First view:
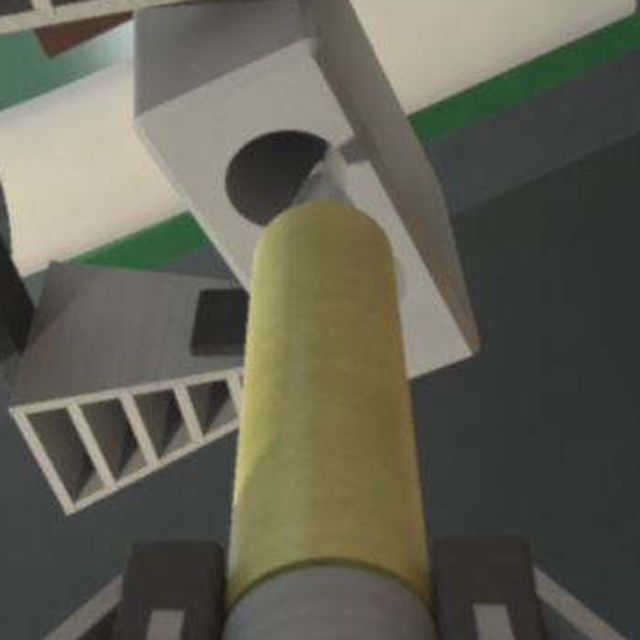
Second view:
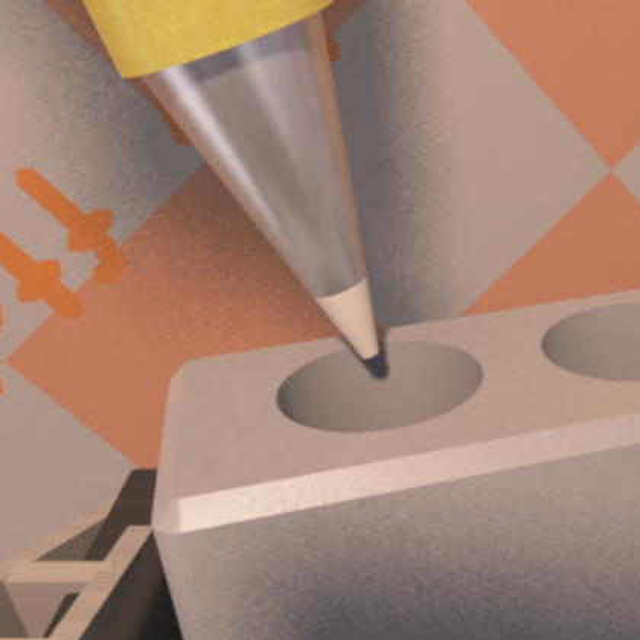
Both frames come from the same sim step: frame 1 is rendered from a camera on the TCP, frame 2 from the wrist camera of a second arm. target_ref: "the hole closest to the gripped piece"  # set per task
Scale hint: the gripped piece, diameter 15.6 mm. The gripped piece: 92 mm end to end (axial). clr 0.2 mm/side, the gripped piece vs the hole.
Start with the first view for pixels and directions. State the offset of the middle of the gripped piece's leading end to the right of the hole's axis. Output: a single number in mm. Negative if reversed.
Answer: 4.8
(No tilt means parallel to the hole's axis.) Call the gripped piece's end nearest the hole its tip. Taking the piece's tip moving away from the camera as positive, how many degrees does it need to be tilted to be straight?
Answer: -14°
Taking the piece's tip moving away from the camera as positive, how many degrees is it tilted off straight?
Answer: 14°
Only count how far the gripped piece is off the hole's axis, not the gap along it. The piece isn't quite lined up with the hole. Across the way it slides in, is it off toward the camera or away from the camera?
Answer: toward
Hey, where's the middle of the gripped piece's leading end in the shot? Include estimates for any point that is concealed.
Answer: x=322, y=166
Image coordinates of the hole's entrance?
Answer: x=286, y=181
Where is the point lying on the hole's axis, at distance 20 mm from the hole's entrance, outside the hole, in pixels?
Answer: x=299, y=287
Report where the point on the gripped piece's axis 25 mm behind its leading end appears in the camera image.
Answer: x=323, y=260
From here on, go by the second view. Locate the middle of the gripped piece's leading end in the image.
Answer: x=370, y=353
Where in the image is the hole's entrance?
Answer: x=380, y=382
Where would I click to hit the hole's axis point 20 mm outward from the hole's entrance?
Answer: x=342, y=123
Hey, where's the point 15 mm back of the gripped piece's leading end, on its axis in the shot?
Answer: x=294, y=184
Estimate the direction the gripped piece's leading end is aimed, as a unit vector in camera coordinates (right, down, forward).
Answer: [0.29, 0.83, 0.47]
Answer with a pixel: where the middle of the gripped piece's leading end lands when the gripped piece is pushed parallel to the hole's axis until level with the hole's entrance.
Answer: x=370, y=357
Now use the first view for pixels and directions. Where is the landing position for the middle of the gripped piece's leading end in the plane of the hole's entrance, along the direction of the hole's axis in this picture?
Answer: x=322, y=165
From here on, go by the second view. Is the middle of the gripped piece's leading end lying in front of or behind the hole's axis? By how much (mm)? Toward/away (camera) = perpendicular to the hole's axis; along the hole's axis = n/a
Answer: 5.1 mm behind
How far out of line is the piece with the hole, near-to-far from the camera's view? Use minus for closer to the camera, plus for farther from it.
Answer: +5.1 mm
